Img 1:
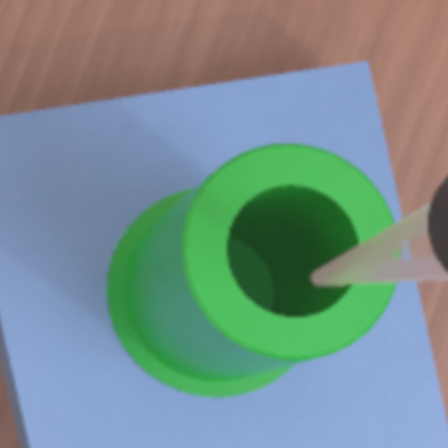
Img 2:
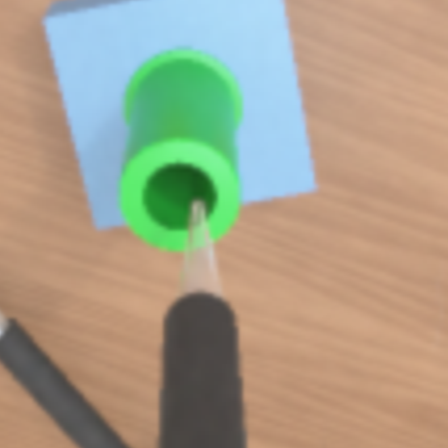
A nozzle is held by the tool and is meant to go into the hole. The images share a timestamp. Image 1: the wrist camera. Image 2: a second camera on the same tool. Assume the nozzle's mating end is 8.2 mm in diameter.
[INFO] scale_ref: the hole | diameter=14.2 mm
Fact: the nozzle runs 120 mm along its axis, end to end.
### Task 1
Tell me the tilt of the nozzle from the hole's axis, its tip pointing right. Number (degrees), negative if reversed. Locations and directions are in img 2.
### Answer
0
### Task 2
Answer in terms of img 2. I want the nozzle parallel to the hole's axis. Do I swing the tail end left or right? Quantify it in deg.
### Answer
0 degrees
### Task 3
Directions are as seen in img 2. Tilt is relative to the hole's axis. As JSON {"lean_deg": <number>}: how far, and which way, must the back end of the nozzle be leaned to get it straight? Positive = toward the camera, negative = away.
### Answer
{"lean_deg": -4}
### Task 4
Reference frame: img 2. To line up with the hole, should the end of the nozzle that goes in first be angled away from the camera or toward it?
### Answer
toward
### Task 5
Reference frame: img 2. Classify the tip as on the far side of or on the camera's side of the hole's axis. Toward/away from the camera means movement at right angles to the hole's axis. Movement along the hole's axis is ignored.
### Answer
Camera's side
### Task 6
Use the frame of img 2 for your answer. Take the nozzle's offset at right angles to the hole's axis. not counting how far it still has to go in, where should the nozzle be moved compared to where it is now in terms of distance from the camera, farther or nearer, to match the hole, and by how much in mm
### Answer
farther, 1.3 mm
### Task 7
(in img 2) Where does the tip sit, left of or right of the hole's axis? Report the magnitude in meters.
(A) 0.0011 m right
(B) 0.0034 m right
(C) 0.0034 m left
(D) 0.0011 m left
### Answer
B
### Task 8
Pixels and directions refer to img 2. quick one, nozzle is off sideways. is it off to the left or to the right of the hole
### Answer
to the right
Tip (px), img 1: (319, 278)
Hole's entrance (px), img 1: (294, 251)
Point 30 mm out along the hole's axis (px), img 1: (356, 218)
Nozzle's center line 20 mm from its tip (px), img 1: (376, 260)
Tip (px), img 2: (198, 204)
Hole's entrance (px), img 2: (179, 196)
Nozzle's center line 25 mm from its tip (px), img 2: (198, 256)
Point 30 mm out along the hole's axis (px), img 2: (177, 267)
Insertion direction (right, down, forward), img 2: [0.00, -0.46, 0.89]
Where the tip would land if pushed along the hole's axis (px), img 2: (198, 190)
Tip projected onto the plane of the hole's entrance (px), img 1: (306, 283)
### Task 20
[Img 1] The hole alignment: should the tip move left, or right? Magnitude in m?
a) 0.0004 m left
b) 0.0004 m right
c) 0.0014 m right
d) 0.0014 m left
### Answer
d
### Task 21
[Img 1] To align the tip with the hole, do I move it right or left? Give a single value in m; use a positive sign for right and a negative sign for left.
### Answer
-0.0014
